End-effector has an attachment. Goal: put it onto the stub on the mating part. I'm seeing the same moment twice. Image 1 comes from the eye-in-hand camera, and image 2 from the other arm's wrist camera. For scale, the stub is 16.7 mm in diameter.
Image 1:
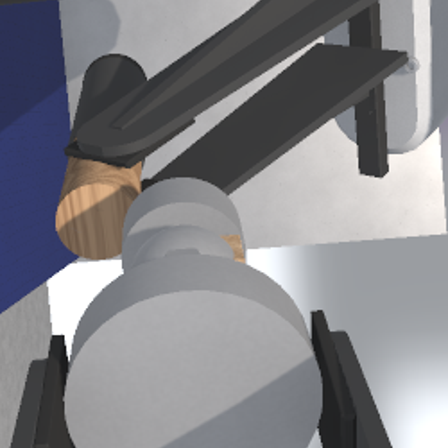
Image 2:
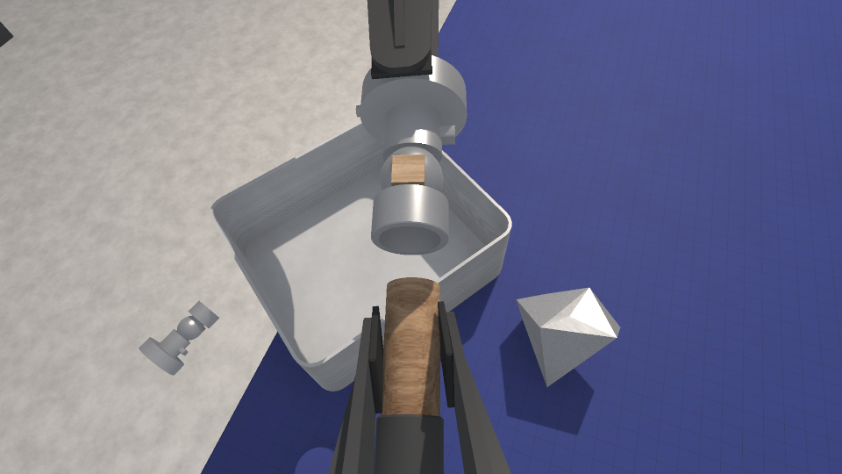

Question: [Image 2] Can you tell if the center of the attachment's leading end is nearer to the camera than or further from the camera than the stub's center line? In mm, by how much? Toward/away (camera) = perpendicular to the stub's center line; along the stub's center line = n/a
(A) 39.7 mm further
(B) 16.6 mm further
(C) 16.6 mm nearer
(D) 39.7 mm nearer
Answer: C
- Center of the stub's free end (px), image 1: x=97, y=222
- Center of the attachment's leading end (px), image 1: x=182, y=231
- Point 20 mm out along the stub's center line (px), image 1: x=91, y=269
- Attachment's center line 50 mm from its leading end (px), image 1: x=193, y=382
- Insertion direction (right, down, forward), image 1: [-0.06, -0.38, 0.92]
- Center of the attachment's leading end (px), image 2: x=409, y=240
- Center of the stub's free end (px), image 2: x=413, y=286
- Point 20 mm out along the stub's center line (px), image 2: x=414, y=229
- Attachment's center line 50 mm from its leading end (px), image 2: x=413, y=105
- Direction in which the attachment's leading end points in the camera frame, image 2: [-0.02, 0.90, -0.43]
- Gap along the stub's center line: 8.3 mm
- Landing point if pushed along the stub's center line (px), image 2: x=409, y=266
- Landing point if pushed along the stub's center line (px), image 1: x=180, y=213
